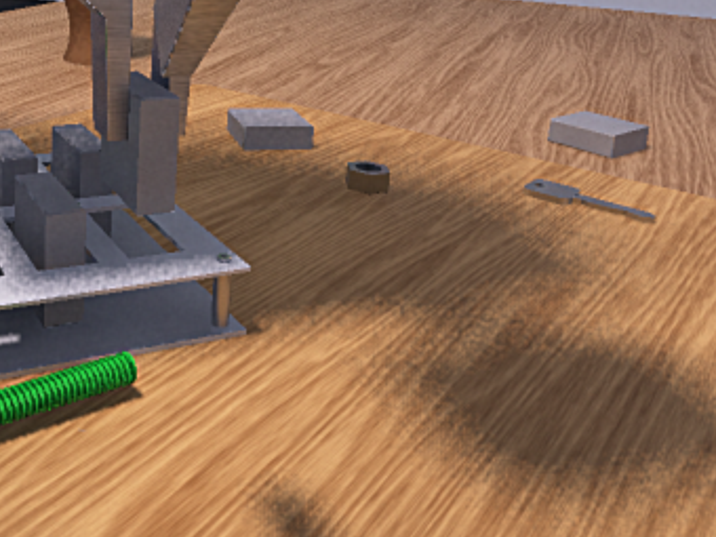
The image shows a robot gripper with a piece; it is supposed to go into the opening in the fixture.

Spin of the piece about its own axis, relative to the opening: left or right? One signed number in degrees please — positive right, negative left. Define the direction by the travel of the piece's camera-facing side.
-2.1
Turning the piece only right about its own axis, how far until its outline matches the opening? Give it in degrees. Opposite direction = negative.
2.1
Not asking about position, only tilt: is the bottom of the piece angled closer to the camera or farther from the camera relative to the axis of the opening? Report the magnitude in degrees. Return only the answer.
0.0 deg
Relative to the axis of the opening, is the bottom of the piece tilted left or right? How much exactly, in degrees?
0.0 deg
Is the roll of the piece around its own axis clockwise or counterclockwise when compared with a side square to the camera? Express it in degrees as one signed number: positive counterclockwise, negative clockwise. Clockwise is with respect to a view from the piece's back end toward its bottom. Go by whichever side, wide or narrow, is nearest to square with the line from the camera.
21.5
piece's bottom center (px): [135, 194]
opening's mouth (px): [131, 228]
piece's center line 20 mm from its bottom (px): [137, 129]
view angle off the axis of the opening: 66.9 deg
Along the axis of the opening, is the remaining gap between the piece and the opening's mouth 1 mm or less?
no
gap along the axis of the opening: 11 mm
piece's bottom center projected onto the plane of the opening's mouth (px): [133, 230]
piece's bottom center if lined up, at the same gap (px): [133, 192]
